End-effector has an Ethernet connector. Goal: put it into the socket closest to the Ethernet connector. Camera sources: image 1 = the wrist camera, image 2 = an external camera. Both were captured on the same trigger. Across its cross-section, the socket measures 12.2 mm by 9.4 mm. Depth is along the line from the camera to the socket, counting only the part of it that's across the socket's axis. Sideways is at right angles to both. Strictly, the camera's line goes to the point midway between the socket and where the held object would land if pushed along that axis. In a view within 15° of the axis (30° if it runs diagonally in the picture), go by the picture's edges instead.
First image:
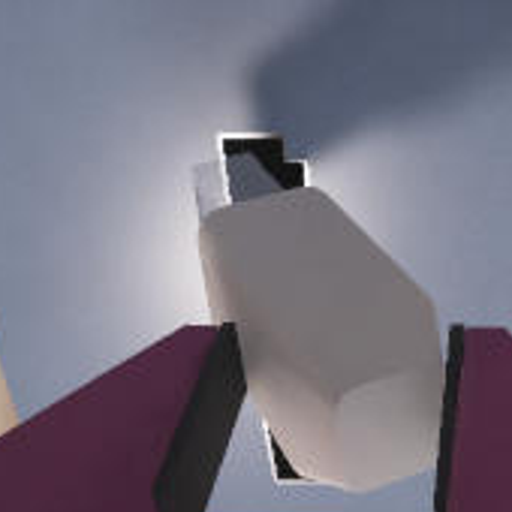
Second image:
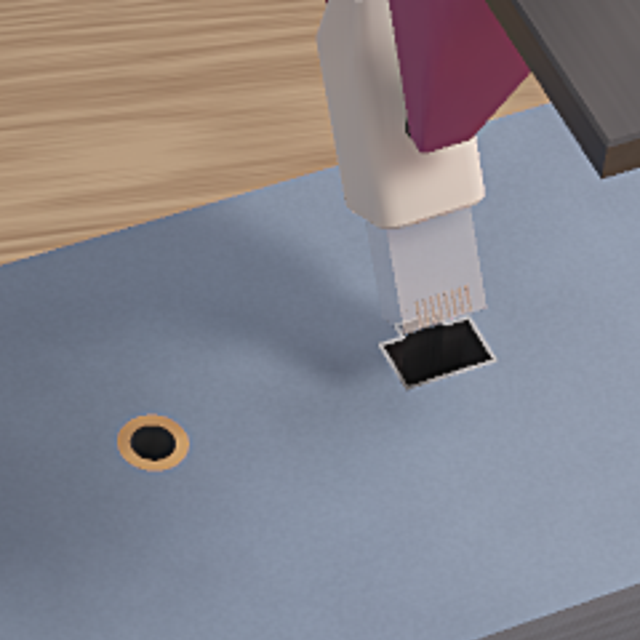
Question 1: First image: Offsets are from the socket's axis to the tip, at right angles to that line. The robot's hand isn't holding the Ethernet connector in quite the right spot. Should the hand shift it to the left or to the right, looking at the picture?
It should shift it to the right.
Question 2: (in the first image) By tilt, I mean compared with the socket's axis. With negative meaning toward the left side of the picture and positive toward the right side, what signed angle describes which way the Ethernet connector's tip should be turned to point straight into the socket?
+25°
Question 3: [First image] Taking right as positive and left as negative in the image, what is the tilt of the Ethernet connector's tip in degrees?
-25°
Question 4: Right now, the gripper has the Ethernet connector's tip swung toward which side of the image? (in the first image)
Left
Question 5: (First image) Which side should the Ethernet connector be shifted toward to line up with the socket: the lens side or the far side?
the far side
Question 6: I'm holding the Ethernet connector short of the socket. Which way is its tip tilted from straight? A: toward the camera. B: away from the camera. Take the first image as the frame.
B
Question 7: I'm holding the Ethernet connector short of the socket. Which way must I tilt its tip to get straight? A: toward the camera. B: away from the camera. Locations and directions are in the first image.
A
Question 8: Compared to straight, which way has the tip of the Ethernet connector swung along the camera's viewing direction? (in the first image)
Away from the camera
